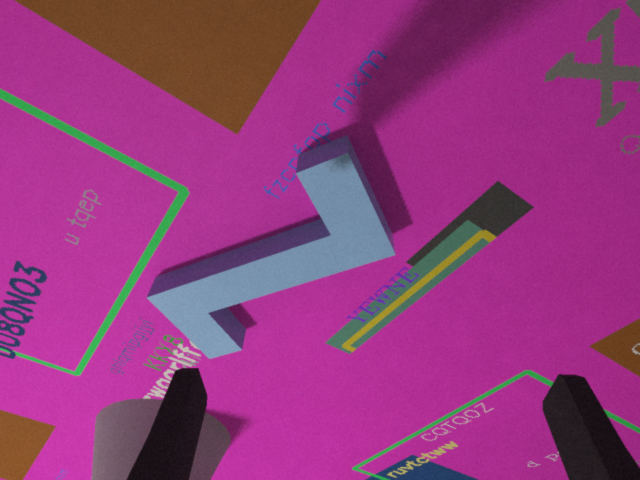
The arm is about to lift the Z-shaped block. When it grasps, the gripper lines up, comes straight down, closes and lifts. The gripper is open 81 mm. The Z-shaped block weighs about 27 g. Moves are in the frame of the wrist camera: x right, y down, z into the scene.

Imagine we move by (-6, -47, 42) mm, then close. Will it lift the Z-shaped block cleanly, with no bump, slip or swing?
Yes.

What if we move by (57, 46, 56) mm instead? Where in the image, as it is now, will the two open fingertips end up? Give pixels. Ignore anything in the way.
(400, 457) and (627, 462)

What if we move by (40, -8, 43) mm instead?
(357, 318) and (604, 321)

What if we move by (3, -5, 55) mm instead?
(251, 319) and (477, 322)
